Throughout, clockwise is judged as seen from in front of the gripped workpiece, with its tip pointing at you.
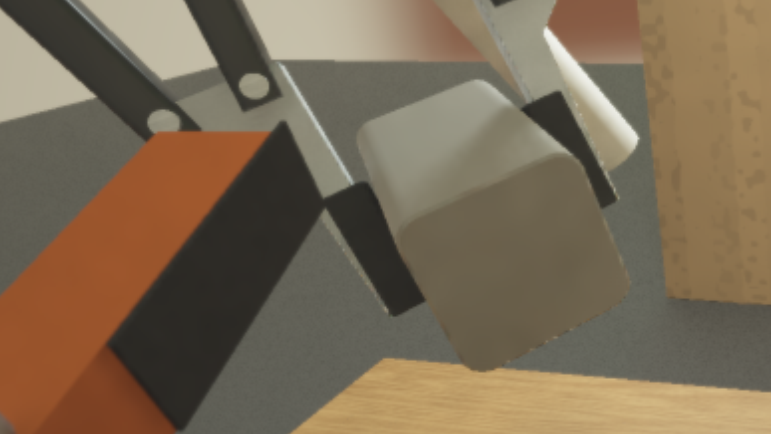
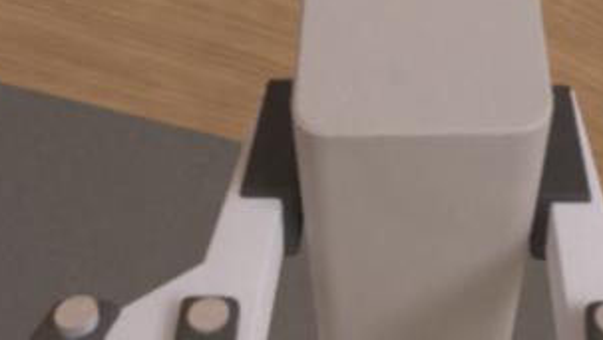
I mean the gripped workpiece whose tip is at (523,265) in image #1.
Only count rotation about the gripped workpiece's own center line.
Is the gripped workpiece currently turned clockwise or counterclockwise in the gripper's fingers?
clockwise
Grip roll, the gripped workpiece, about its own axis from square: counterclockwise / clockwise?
clockwise
